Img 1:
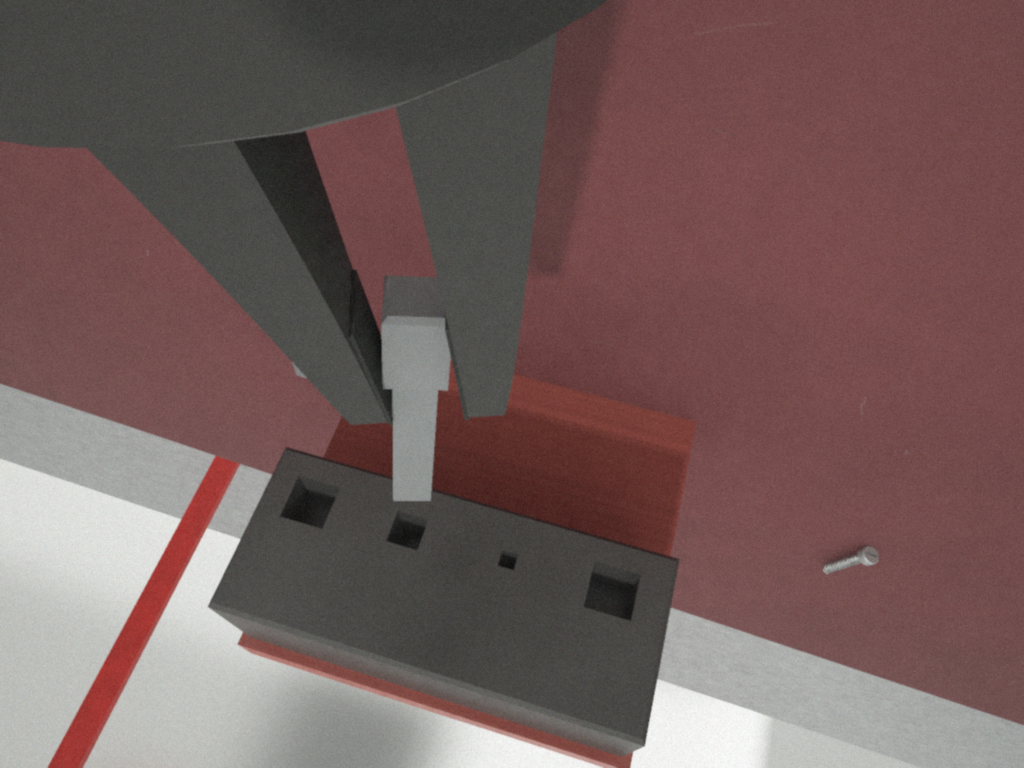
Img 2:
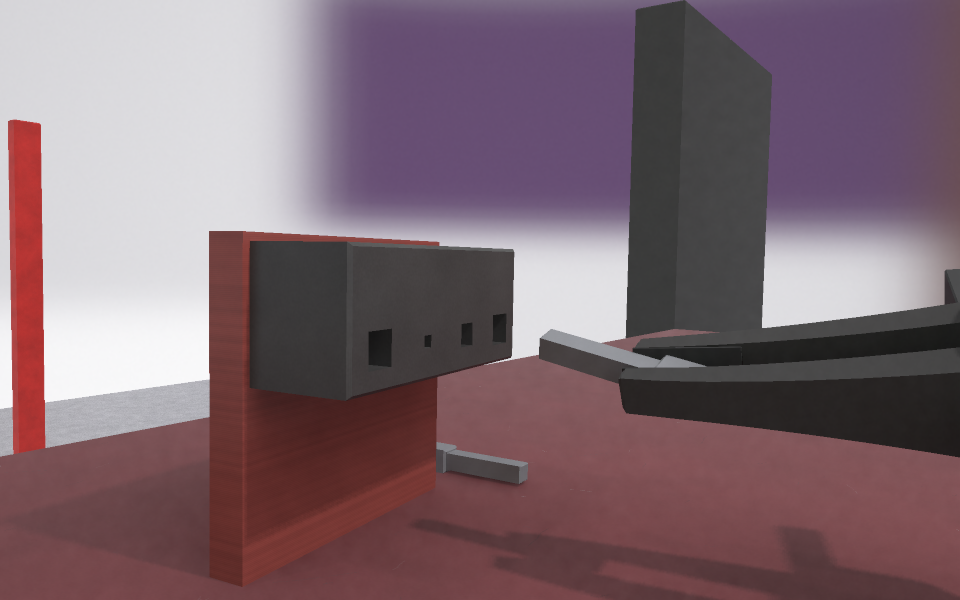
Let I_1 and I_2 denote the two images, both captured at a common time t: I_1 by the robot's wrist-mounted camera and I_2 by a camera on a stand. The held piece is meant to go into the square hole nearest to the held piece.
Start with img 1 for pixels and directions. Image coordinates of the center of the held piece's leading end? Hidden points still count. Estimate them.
[412, 486]

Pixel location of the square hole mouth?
[407, 530]

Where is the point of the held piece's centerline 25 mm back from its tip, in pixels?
[414, 420]

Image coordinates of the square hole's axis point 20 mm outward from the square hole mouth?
[398, 503]

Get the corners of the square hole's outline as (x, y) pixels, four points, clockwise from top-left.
[397, 510], [428, 519], [417, 550], [385, 541]

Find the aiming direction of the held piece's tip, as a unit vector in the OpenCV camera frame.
[-0.12, 0.64, 0.76]

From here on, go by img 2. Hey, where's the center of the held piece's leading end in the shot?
[544, 343]

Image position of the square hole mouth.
[466, 334]

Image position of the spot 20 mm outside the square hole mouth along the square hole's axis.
[514, 338]

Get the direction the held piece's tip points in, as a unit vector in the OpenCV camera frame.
[-0.84, -0.24, 0.49]

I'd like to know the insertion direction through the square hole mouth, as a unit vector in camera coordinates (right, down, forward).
[-0.89, -0.04, 0.46]

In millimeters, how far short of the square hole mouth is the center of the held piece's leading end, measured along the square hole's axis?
34 mm

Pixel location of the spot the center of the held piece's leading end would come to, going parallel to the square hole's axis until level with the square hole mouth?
[460, 337]

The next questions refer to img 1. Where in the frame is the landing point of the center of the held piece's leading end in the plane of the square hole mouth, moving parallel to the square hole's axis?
[424, 533]

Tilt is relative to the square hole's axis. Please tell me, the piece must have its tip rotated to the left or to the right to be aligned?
To the right.

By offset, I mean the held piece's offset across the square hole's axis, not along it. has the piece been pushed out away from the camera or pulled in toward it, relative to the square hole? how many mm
pulled in toward the camera, 2 mm

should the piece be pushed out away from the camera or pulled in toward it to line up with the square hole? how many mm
pushed out away from the camera, 2 mm

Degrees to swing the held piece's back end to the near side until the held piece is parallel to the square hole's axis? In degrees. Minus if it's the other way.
7

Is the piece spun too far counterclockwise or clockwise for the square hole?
Counterclockwise

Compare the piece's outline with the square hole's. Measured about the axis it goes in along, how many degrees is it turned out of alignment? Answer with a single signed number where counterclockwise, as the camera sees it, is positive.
+20 degrees

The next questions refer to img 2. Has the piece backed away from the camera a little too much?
No
